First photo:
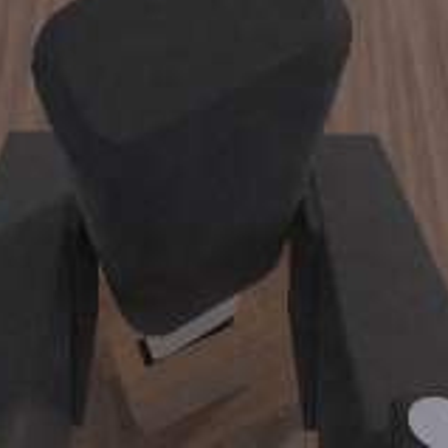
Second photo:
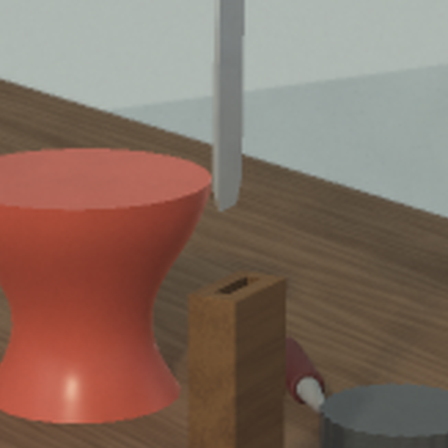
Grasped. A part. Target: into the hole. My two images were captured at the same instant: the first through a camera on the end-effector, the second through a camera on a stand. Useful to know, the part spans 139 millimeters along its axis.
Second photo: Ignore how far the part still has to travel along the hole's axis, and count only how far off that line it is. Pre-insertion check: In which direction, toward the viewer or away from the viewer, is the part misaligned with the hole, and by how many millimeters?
Away from the viewer, 2.0 mm
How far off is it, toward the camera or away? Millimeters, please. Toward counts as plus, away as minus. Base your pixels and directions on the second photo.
-2.0 mm
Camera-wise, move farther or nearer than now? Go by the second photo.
Nearer
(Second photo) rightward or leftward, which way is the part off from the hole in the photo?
leftward
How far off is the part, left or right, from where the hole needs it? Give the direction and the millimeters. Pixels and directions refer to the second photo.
3.3 mm left
